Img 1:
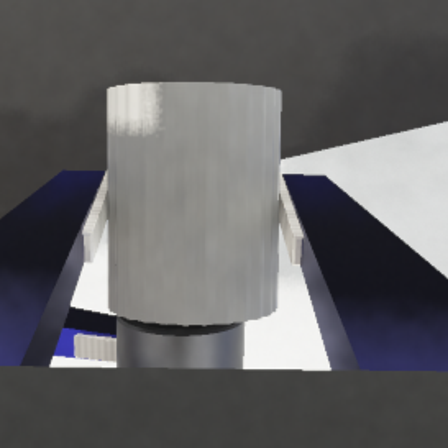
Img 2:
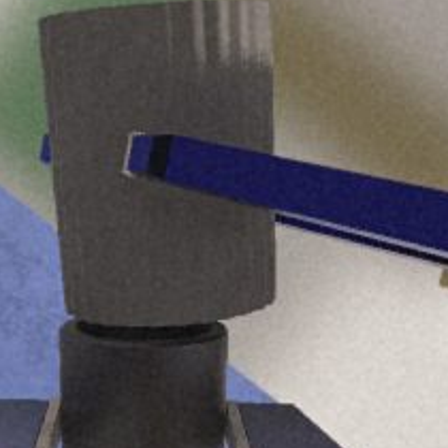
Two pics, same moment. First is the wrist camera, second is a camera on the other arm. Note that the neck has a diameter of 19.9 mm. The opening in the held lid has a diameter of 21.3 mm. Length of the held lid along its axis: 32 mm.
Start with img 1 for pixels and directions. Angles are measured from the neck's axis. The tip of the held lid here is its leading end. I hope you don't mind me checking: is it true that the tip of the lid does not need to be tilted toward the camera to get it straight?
Yes
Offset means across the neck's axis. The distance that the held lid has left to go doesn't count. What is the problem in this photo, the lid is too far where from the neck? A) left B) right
B
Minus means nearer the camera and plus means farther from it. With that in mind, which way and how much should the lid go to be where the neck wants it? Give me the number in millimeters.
+4 mm
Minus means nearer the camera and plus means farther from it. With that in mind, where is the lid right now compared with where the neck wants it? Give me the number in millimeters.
-4 mm
